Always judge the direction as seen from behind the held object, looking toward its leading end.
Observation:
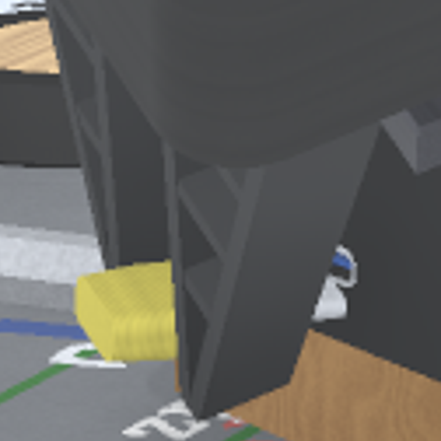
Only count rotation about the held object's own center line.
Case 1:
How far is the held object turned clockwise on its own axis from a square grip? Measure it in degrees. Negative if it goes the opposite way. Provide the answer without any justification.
-16

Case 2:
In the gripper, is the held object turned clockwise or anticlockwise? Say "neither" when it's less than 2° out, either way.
anticlockwise
